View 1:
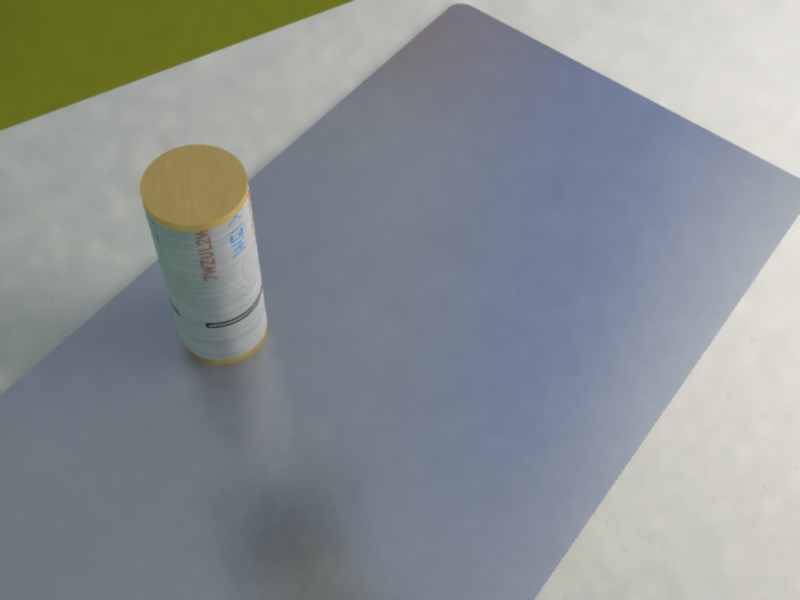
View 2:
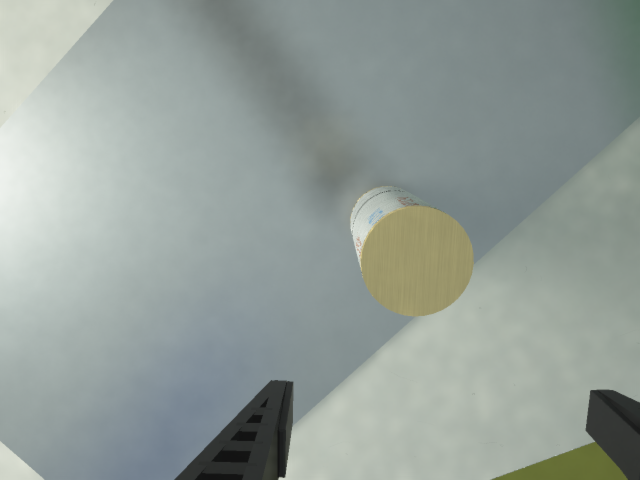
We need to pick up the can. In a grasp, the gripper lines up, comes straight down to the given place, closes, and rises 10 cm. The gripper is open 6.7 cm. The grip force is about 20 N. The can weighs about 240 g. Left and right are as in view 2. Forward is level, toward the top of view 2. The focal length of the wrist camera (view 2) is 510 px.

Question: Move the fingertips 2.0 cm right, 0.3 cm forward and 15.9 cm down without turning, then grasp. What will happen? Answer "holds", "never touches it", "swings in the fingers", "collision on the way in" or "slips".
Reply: holds
